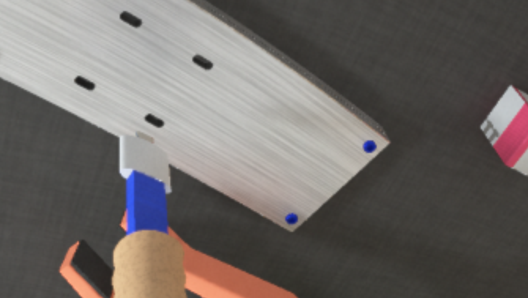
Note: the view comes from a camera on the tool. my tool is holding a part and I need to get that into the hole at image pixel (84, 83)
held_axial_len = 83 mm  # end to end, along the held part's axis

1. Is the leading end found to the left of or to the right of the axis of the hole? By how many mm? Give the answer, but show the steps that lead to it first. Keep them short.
Leading end at (143, 136), hole at (84, 83)
Gap along the axis ≈ 19.6 mm
Pushed straight in, it lands at (142, 101)
Its miss has a component of 58.0 px right
Scale that way ≈ 3.28 px/mm
Offset = 58.0 / 3.28 = 17.7 mm
Answer: Right, 17.7 mm
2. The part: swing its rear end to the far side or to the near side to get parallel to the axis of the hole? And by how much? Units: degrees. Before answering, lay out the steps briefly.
If it were straight, the part would be seen about 35° from end-on
It's seen about 35° from end-on
Its rear end leans 35 - 35 = 0°
Answer: 0 deg
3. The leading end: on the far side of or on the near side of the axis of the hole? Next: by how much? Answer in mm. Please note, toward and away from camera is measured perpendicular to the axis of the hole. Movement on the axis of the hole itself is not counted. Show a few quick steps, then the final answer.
Leading end at (143, 136), hole at (84, 83)
Gap along the axis ≈ 19.6 mm
Pushed straight in, it lands at (142, 101)
Its miss has a component of 16.5 px to the far side
Scale that way ≈ 2.78 px/mm
Offset = 16.5 / 2.78 = 5.9 mm
Answer: Far side, 5.9 mm
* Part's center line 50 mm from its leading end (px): (148, 262)
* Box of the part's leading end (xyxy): [134, 130, 153, 142]
